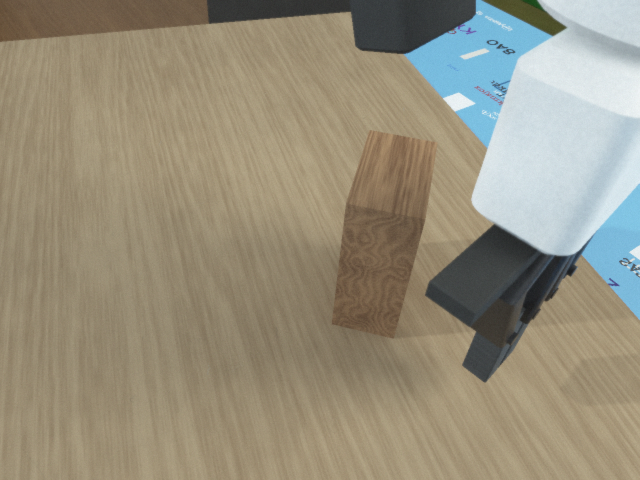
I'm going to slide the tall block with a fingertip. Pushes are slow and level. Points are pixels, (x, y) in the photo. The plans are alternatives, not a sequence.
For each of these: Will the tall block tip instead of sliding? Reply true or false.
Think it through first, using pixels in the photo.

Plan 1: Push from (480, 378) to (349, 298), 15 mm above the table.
Center of mass: (382, 237)
The push is 15 mm up, and the edge of the base is 25 mm past the center of mass.
Tipping takes table friction over about 1.7, and most tables have less.
Answer: false

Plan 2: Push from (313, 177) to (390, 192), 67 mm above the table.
Center of mass: (382, 237)
The push is 67 mm up, and the edge of the base is 15 mm past the center of mass.
Tipping takes table friction over about 0.2, and most tables have more.
Answer: true

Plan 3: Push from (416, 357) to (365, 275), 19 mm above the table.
Center of mass: (382, 237)
The push is 19 mm up, and the edge of the base is 30 mm past the center of mass.
Tipping takes table friction over about 1.6, and most tables have less.
Answer: false
